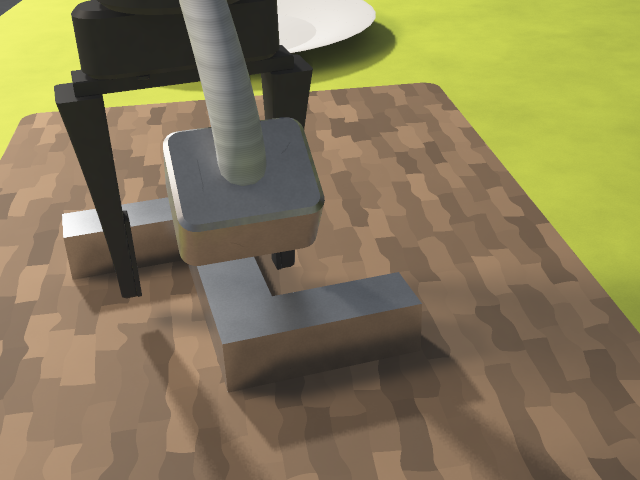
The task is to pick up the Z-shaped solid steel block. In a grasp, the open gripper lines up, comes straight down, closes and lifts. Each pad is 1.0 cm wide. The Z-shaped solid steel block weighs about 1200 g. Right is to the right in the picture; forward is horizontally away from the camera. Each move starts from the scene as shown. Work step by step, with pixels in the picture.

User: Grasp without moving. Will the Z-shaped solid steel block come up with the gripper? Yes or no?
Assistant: Open fingertips: (141, 290) and (274, 265)
Their height above the table: 1.3 cm
Way in: clear.
The fingers overlap it by 1.1 cm from their tips.
Width at the pads: 2.5 cm
Once gripped, the pads press on it head-on.
Weight: about 1200 g
Center of mass: (225, 276), 0.1 cm horizontally from the middle of where it's gripped
The pads can hold that.
Answer: Yes

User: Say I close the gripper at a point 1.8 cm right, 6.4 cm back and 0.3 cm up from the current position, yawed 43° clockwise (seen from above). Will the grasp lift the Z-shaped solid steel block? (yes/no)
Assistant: Open fingertips: (169, 339) and (306, 377)
Their height above the table: 1.5 cm
Way in: clear.
The fingers overlap it by 0.8 cm from their tips.
They meet a corner or a slope.
That's too steep for friction to hold.
Answer: no

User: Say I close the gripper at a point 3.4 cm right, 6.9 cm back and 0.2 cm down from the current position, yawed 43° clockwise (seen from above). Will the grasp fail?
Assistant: Open fingertips: (208, 355) and (351, 396)
Their height above the table: 1.1 cm
Way in: clear.
The fingers overlap it by 1.3 cm from their tips.
They only catch its edge, so the first finger pushes it aside.
Answer: Yes.

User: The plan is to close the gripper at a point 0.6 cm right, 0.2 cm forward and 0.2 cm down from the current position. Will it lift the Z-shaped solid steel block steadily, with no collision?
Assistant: Open fingertips: (156, 292) and (288, 267)
Their height above the table: 1.0 cm
Way in: clear.
The fingers overlap it by 1.3 cm from their tips.
Width at the pads: 2.5 cm
Once gripped, the pads press on it head-on.
Weight: about 1200 g
Center of mass: (225, 276), 0.1 cm horizontally from the middle of where it's gripped
The pads can hold that.
Answer: Yes.

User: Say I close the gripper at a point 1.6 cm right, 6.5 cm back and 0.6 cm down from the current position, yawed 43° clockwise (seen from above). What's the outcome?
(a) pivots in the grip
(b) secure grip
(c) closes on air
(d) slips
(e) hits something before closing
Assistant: Open fingertips: (166, 358) and (303, 397)
Their height above the table: 0.7 cm
Way in: clear.
The fingers overlap it by 1.7 cm from their tips.
They meet a corner or a slope.
That's too steep for friction to hold.
Answer: d

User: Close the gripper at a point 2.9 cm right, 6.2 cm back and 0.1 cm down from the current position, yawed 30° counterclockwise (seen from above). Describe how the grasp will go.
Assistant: Open fingertips: (204, 403) and (318, 327)
Their height above the table: 1.2 cm
Way in: a finger hits the Z-shaped solid steel block at (309, 298).
Answer: A finger hits the Z-shaped solid steel block on the way in.
